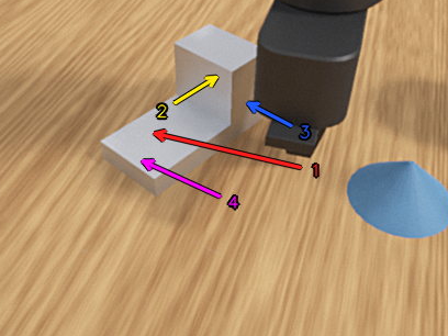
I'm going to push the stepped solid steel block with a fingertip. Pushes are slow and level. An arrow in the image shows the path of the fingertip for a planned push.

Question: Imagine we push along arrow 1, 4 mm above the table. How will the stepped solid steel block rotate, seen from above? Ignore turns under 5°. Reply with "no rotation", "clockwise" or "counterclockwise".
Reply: clockwise
